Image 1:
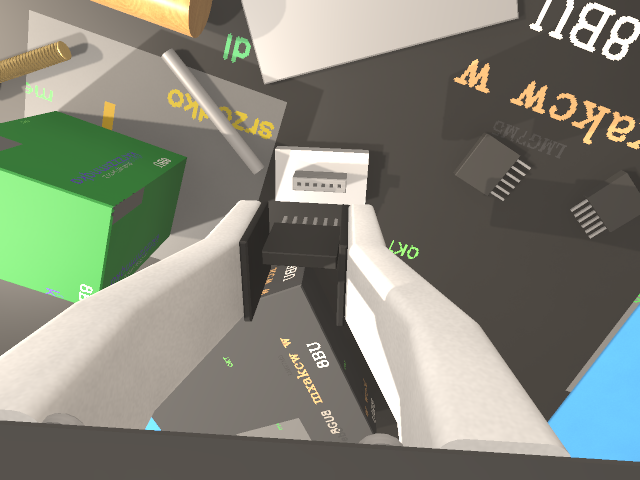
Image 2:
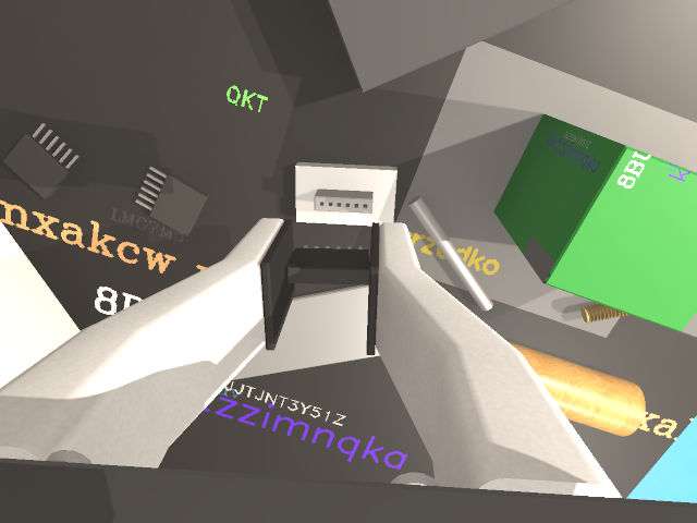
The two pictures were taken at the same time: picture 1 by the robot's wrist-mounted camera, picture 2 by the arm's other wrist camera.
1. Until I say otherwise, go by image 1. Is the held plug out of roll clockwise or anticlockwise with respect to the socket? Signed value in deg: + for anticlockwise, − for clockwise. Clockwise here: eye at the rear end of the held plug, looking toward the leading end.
+1.0

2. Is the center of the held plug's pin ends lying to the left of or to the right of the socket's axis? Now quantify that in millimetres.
0.2 mm left

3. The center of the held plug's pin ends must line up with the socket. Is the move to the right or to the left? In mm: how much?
0.2 mm right

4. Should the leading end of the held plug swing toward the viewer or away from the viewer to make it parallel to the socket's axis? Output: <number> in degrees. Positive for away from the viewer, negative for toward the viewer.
+6.5

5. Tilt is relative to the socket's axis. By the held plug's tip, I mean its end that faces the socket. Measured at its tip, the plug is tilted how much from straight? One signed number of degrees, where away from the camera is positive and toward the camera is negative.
-6.5°

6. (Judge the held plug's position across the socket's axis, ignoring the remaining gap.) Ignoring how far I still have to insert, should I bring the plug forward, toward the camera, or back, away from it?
I should bring it back.

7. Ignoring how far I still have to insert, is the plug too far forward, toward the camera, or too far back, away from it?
It's too far forward.
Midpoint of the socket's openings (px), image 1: [319, 185]
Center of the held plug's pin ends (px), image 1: [311, 218]
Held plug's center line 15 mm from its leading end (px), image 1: [304, 240]
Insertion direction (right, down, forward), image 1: [0.07, -0.41, 0.91]
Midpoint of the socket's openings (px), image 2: [343, 205]
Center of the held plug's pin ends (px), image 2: [333, 247]
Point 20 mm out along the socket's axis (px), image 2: [339, 221]
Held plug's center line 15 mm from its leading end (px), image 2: [330, 262]
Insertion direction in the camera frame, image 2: [0.07, -0.41, 0.91]
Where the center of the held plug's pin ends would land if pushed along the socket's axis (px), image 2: [343, 207]
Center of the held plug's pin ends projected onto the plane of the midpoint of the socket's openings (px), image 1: [319, 182]

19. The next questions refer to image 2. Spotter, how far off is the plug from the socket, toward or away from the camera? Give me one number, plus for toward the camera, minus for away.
-1.0 mm
